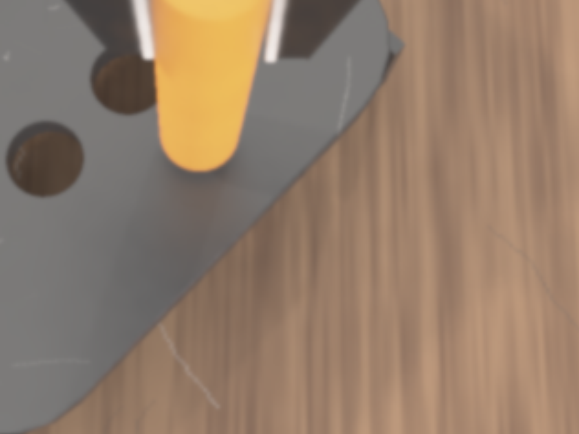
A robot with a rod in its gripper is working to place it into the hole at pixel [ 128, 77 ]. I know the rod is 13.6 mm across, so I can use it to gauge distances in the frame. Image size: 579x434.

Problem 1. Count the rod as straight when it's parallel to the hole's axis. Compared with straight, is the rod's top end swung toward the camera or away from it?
The top end is swung toward the camera.
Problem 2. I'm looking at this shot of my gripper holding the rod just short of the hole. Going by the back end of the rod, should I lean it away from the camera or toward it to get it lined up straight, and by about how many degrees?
Away from the camera, 2.0°
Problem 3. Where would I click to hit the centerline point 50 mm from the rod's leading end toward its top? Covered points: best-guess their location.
[206, 49]
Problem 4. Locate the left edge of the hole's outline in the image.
[90, 82]
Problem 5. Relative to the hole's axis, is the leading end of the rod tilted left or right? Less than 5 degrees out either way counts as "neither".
neither
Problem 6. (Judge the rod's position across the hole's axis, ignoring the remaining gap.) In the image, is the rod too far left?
No
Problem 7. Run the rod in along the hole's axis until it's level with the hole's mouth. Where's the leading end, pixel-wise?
[199, 140]
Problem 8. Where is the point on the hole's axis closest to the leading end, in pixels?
[126, 68]
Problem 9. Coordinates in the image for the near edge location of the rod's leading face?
[204, 170]
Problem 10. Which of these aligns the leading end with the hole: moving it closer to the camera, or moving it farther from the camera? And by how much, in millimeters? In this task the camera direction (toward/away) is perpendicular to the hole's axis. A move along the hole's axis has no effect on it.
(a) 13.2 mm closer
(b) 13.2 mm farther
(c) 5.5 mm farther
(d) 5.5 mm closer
b
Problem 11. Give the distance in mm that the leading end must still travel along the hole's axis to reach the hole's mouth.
5.5 mm
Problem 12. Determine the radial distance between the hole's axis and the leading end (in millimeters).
17.4 mm
